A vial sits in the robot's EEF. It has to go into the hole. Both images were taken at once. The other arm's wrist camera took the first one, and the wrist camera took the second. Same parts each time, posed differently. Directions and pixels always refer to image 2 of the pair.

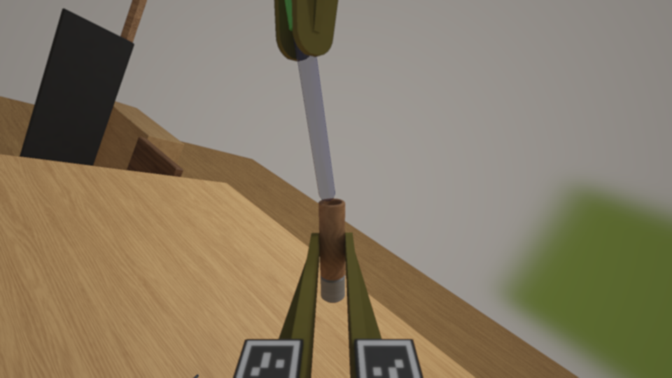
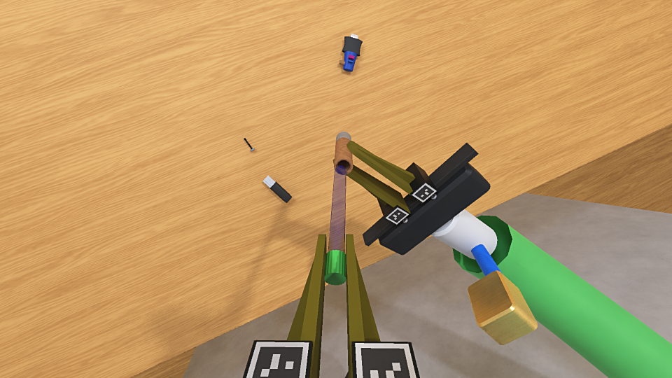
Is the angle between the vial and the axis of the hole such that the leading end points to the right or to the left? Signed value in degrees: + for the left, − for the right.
-1

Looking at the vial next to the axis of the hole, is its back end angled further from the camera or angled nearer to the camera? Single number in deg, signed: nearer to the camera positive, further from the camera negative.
-8

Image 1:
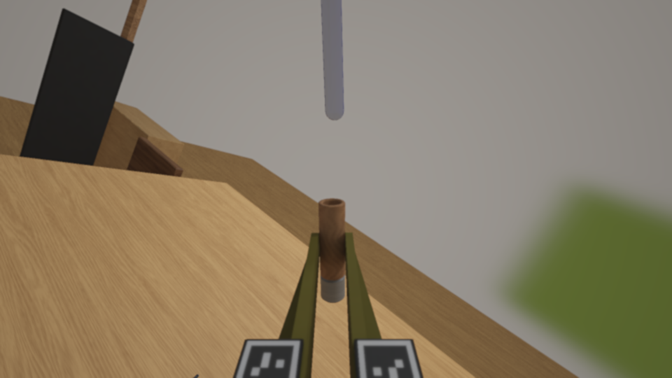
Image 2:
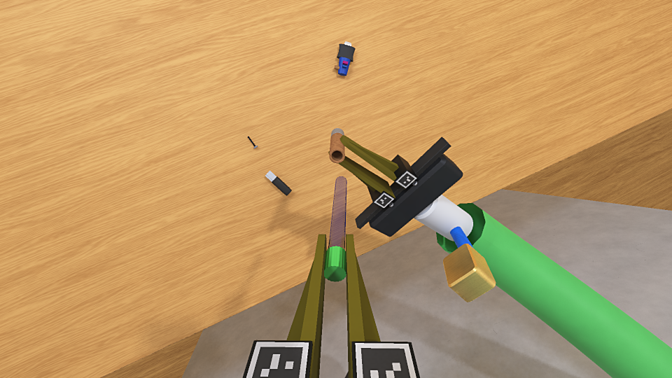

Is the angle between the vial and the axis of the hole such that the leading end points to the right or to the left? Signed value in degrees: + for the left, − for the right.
-2

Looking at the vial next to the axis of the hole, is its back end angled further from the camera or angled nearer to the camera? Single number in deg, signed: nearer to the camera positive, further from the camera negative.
0

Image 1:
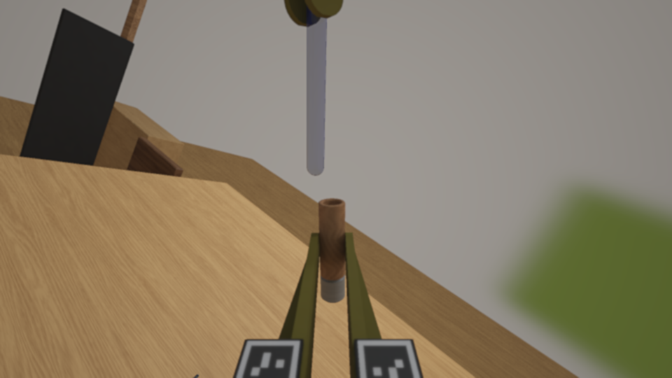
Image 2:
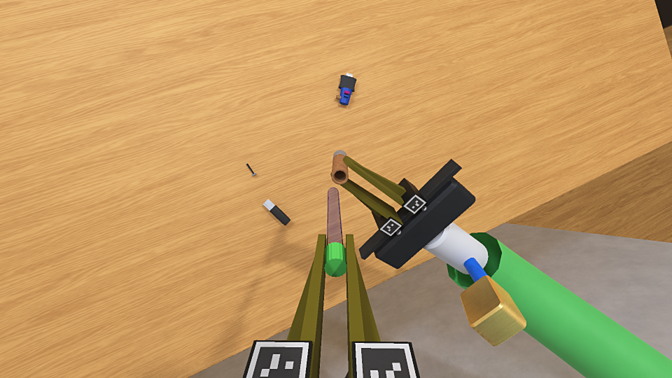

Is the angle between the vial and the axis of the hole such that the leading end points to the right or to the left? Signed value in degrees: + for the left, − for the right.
2

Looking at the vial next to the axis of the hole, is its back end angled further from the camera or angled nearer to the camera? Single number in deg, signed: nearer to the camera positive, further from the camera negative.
1

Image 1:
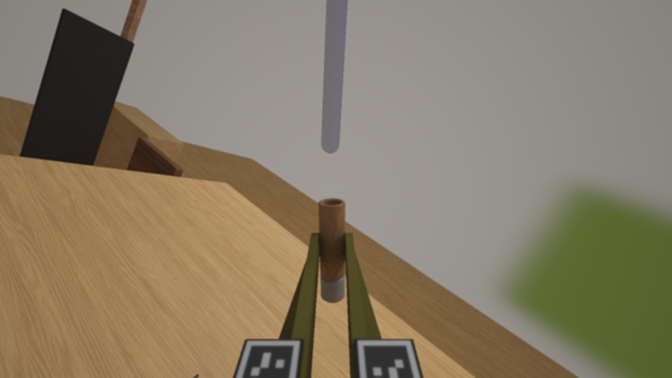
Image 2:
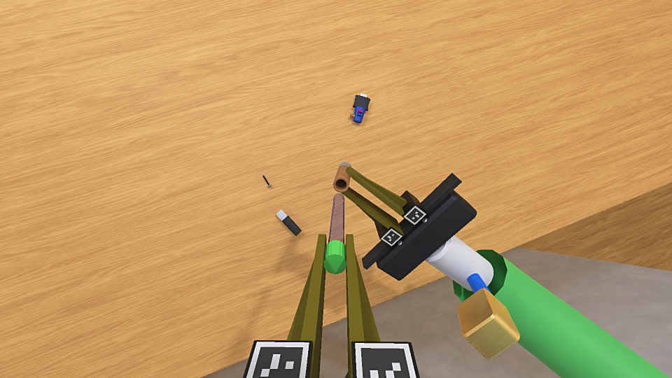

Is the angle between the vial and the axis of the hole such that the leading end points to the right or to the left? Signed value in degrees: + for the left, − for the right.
4

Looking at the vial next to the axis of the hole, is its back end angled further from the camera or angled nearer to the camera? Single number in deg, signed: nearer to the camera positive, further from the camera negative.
2
